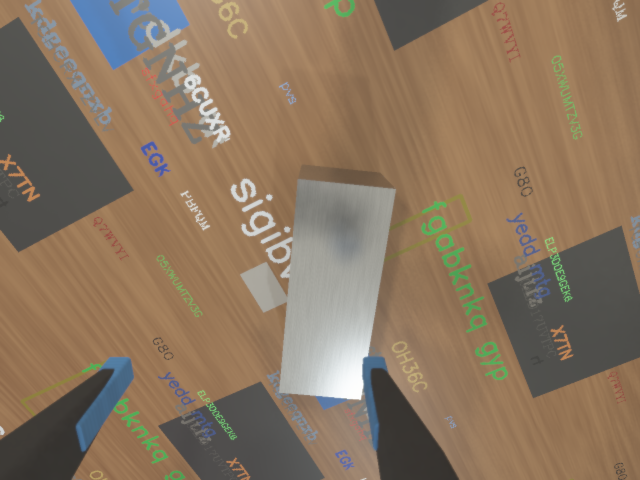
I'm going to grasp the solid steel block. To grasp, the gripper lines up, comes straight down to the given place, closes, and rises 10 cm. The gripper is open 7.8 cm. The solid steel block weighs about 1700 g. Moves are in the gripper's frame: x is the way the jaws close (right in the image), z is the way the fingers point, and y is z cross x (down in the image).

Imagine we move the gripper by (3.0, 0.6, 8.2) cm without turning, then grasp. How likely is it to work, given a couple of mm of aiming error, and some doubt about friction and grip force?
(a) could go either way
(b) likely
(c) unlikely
a
